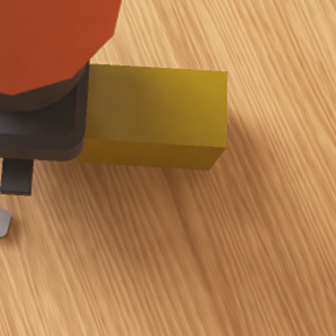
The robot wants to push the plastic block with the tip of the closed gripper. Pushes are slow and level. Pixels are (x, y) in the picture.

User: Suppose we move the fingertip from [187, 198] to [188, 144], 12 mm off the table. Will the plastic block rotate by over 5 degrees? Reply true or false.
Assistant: true
